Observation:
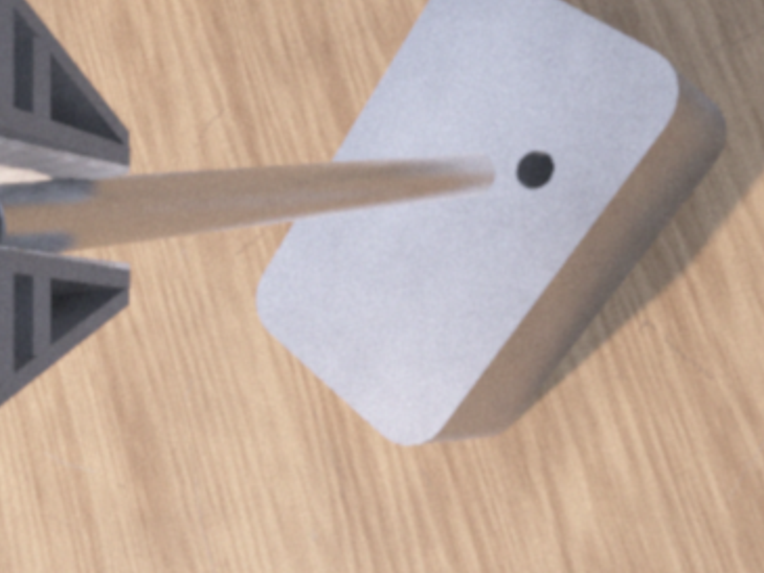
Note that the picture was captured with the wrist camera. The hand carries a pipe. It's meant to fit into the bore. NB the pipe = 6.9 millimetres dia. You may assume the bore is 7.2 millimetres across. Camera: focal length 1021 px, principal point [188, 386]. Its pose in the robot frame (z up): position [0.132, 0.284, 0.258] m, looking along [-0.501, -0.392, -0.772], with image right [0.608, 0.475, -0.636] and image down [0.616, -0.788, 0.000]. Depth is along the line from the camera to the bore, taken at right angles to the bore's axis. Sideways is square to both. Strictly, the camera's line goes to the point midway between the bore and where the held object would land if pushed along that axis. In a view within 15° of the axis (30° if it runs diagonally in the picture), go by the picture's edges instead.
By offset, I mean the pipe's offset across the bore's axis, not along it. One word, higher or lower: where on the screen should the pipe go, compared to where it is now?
higher
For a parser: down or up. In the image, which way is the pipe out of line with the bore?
down
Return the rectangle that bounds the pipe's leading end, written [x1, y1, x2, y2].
[455, 152, 495, 195]
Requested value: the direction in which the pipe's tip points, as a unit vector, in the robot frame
[-0.11, 0.16, -0.98]
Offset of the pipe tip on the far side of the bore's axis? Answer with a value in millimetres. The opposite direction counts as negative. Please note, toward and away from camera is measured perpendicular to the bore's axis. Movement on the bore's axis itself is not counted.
-2.5
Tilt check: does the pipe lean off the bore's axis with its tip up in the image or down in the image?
up
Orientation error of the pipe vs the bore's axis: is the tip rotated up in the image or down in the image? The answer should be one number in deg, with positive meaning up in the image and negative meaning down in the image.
10
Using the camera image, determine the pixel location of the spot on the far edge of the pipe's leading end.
[456, 166]
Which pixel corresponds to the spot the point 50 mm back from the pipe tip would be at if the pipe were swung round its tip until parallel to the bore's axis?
[307, 110]
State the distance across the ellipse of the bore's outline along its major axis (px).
42 px
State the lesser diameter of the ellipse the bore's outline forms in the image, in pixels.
36 px
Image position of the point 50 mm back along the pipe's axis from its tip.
[308, 191]
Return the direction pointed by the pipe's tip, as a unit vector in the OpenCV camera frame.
[0.63, -0.20, 0.75]
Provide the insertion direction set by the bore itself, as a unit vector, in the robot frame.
[0.00, 0.00, -1.00]
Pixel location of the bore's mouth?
[535, 169]
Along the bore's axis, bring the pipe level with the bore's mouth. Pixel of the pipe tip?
[535, 197]
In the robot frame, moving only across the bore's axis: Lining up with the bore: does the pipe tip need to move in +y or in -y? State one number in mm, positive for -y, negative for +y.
-3.9
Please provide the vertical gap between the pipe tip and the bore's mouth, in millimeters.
26.4 mm
